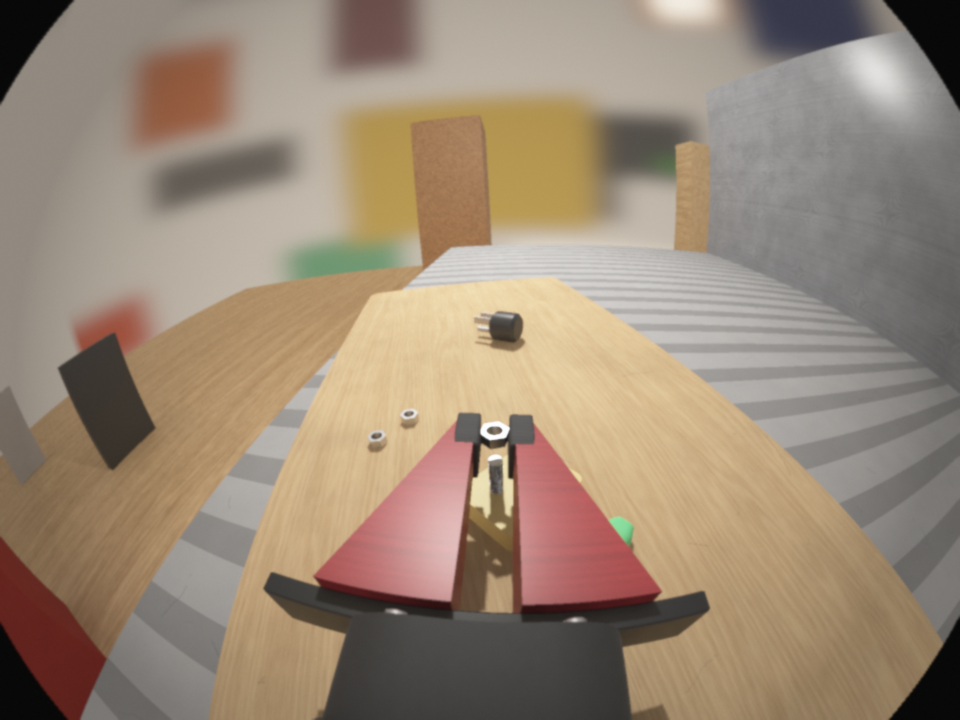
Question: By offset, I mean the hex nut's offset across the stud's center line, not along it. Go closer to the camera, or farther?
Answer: Closer.

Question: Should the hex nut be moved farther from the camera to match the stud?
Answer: No
